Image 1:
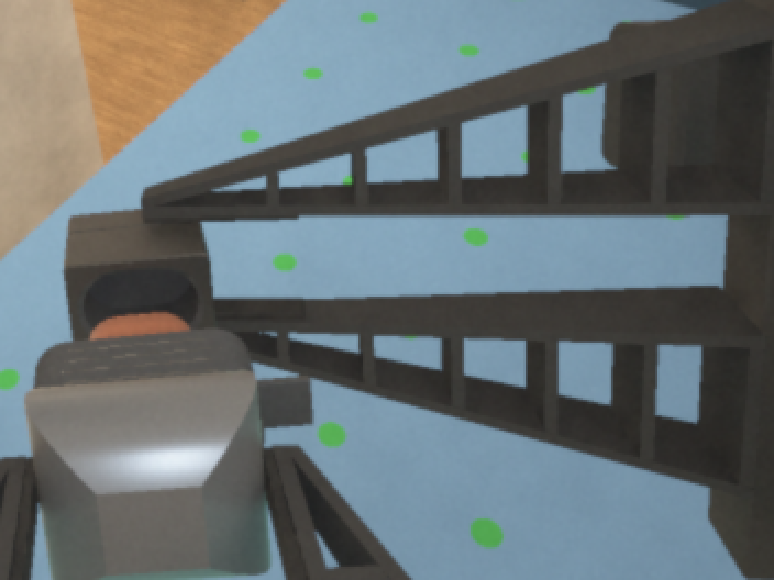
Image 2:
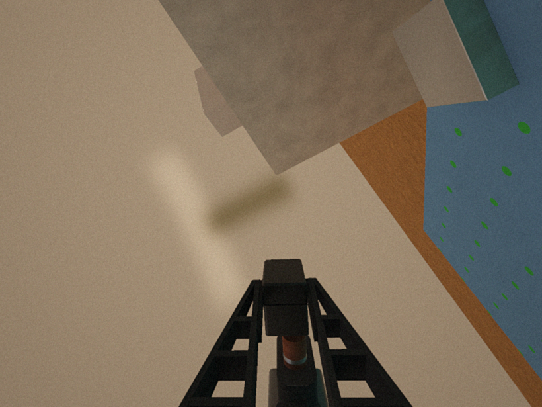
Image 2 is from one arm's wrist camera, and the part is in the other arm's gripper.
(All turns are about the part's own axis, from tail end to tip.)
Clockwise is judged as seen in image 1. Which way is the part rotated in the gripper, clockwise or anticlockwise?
anticlockwise
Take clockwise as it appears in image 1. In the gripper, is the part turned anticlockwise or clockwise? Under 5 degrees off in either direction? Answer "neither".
neither
